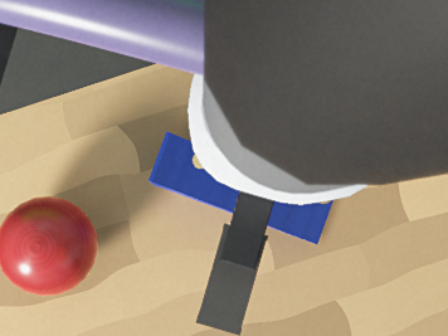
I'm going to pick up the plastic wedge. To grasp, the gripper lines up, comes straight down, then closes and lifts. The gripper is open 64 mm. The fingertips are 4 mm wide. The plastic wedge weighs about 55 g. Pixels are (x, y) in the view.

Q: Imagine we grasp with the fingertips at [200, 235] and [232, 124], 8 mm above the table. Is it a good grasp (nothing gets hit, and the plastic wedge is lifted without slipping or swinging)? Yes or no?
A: Yes
